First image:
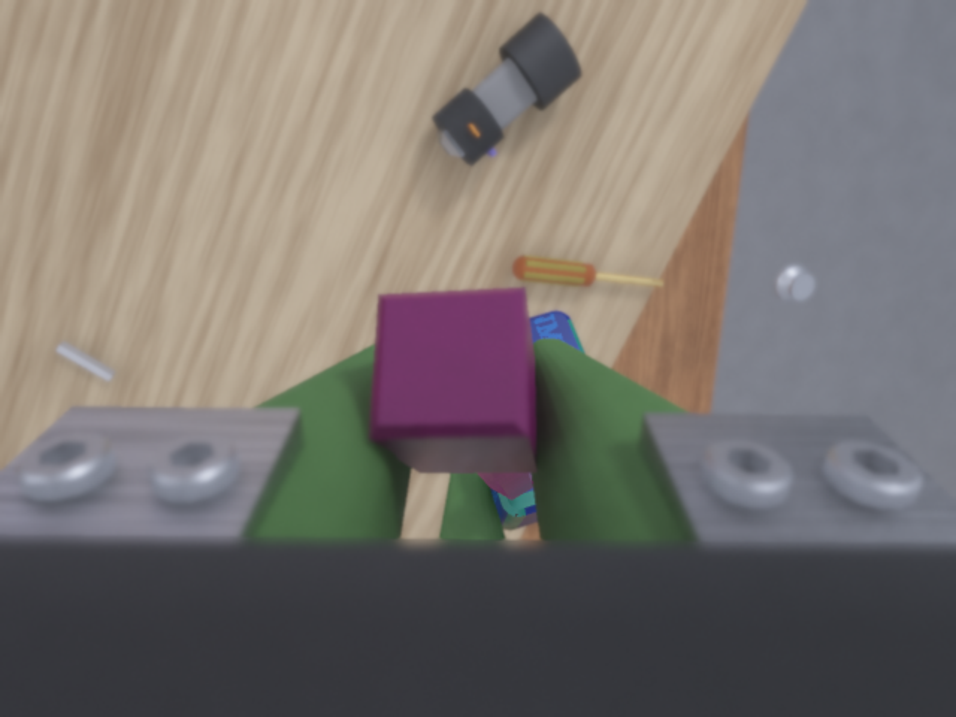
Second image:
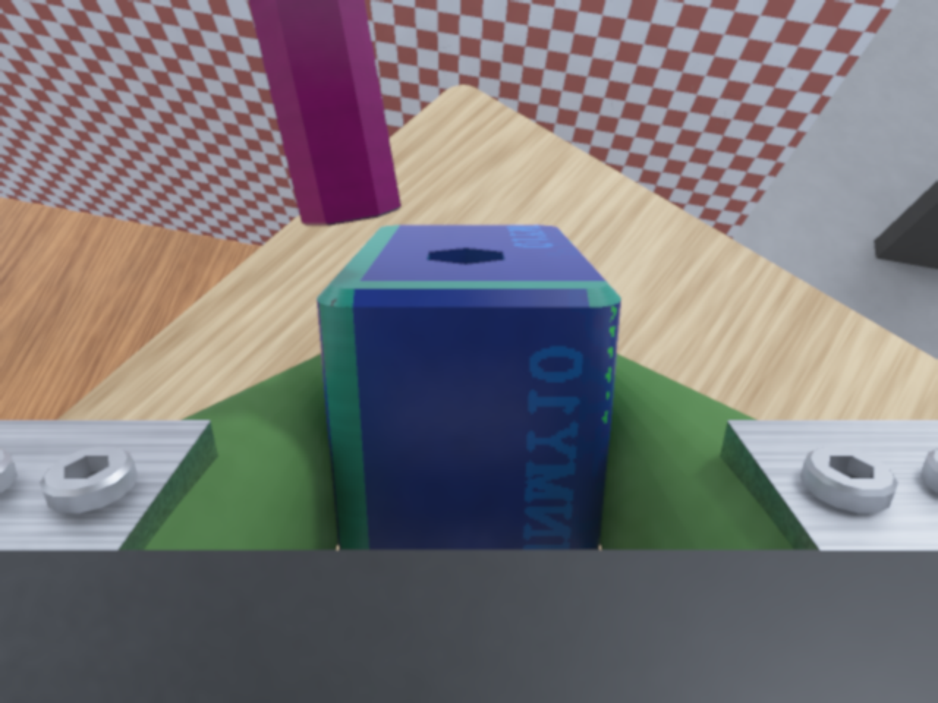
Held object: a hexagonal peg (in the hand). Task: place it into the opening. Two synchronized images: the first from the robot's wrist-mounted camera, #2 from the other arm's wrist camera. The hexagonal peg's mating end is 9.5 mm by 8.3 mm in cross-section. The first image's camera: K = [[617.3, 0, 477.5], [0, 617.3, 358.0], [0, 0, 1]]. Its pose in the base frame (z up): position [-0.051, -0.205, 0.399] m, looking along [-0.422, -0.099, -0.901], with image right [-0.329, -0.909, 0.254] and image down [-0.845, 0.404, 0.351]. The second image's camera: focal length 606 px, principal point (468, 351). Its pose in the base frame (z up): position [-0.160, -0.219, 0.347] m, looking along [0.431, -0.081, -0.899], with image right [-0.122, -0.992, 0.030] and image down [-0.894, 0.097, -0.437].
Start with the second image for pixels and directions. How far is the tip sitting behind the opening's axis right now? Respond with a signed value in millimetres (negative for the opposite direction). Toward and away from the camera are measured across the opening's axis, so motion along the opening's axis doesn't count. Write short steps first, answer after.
The second image: tip at (352, 217), opening at (465, 255)
The first image: tip at (511, 475), opening at (544, 423)
Let g be the gap along the axis, d the offset away from the second image's camera, and s the offset to the right in the second image
s ≈ -11.4 mm
In the second image it looks 3.5 mm out along the axis: 0.98 g + 0.19 d + 0.02 s = 3.5
In the first image it looks -1.8 mm across the axis (right is positive): -0.75 d + 0.67 s = -1.8
Solving: g = 5.3 mm, d = -7.8 mm
Final answer: -7.8
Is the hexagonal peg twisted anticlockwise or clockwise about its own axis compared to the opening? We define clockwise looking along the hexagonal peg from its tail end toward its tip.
clockwise
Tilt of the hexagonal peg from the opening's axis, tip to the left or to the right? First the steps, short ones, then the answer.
Tip at (352, 217)
10 mm back along its center line: (329, 105)
If it were straight, that would be at (345, 104)
The difference has a component of 16.4 px to the left
At about 11.38 px/mm, that's 16.4 / 11.38 = 1.4 mm
Its tail end leans asin(1.4 / 10) = 8° that way, so its tip points to the right
Final answer: right
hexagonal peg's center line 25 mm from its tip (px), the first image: (499, 452)
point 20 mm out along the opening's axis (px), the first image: (557, 394)
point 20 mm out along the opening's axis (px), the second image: (465, 57)
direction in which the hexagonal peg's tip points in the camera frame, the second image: [0.15, 0.93, 0.33]
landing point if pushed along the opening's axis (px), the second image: (356, 273)
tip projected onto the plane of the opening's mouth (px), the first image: (510, 480)
